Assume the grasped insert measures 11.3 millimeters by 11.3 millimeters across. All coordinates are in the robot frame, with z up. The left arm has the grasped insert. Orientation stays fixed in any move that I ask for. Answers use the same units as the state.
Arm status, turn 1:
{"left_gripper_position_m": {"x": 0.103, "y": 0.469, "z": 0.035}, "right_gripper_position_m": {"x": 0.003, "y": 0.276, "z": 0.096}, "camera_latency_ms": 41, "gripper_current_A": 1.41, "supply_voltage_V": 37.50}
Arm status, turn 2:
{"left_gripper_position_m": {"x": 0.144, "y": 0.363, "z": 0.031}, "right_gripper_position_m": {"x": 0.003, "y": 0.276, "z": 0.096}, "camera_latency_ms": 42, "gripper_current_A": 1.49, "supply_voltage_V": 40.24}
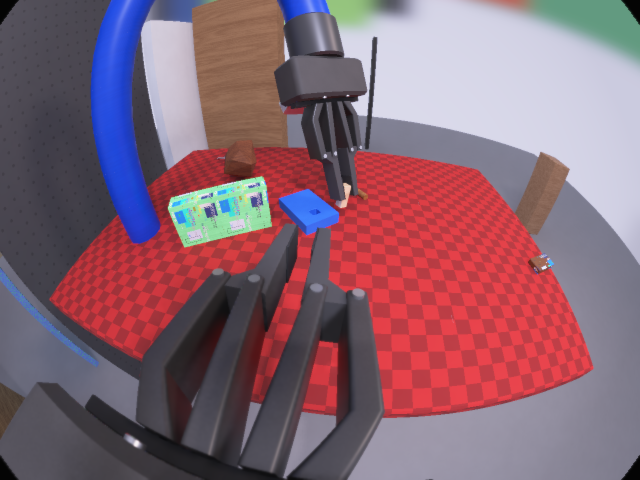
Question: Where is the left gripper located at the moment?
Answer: {"x": 0.144, "y": 0.363, "z": 0.031}
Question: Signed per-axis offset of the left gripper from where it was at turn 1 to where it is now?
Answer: {"x": 0.041, "y": -0.106, "z": -0.004}
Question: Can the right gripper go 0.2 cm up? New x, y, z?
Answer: {"x": 0.003, "y": 0.276, "z": 0.098}
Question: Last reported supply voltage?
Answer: 40.24 V
